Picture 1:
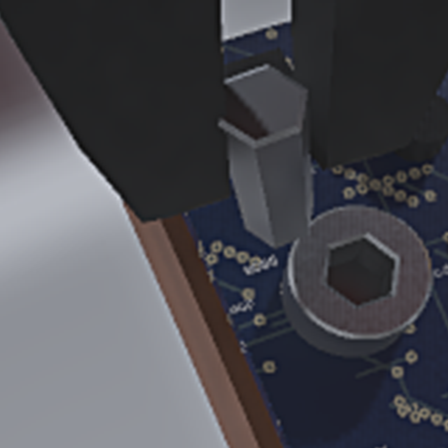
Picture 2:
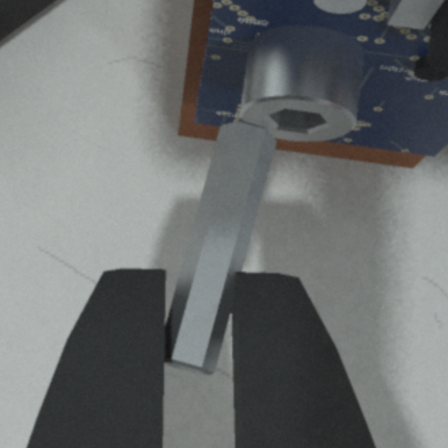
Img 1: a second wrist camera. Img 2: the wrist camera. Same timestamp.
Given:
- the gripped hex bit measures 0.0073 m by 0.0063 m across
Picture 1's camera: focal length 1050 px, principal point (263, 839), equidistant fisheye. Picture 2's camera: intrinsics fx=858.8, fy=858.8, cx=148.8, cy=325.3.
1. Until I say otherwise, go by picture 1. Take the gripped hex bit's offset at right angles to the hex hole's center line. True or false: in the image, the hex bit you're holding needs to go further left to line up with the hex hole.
False
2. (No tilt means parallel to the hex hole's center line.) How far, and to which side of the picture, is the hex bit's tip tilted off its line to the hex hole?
5.5° to the right
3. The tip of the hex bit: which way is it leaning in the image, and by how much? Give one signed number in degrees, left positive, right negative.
-5.5°
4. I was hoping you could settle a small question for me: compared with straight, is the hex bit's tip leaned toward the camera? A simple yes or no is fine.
No
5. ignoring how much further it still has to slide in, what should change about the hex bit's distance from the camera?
make it closer
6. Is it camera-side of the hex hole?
No.
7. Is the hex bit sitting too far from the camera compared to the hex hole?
Yes
